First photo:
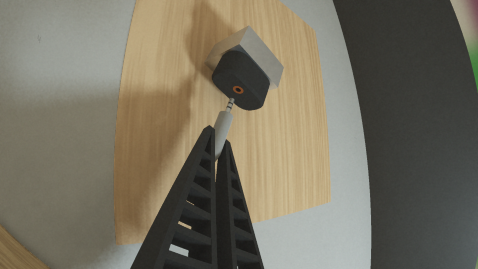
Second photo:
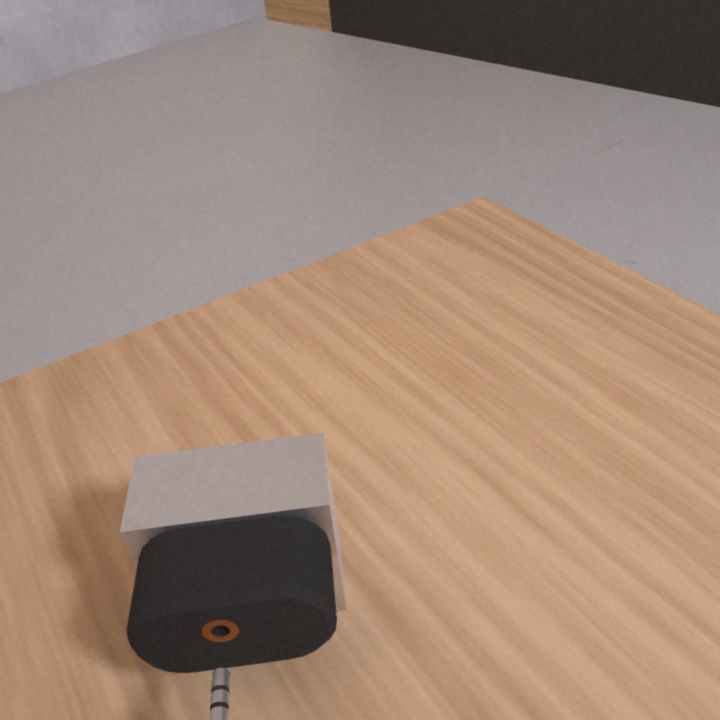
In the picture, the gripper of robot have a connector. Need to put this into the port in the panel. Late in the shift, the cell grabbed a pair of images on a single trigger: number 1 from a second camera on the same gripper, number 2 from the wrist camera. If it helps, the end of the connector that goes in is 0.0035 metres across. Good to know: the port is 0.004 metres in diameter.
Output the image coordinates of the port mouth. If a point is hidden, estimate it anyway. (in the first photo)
(238, 89)
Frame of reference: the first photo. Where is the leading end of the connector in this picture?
(232, 99)
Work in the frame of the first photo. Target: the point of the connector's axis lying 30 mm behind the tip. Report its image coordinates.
(218, 136)
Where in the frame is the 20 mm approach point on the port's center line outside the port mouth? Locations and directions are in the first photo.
(228, 112)
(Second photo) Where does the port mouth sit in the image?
(220, 630)
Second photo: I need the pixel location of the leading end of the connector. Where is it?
(221, 670)
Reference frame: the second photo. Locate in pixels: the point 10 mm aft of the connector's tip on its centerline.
(218, 718)
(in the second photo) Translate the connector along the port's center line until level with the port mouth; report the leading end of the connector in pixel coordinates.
(222, 637)
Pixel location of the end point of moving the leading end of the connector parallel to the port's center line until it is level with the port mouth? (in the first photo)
(235, 90)
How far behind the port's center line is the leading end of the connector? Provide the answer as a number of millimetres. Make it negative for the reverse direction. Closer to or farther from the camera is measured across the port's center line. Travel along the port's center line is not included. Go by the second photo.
+2.2
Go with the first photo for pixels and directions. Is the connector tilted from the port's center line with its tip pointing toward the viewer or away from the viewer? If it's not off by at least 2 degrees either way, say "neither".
neither
